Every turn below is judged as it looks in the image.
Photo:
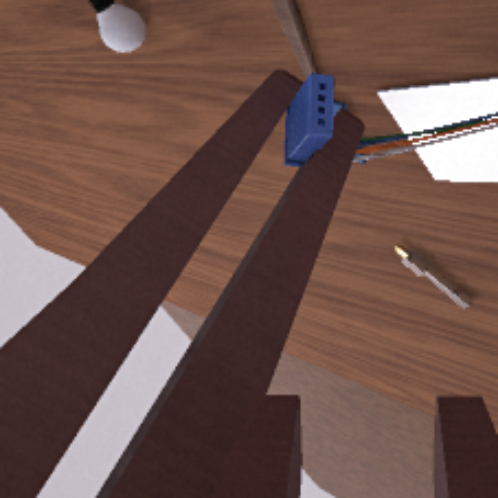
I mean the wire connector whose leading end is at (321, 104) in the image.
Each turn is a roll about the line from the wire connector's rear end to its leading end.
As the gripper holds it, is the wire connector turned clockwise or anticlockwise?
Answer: anticlockwise
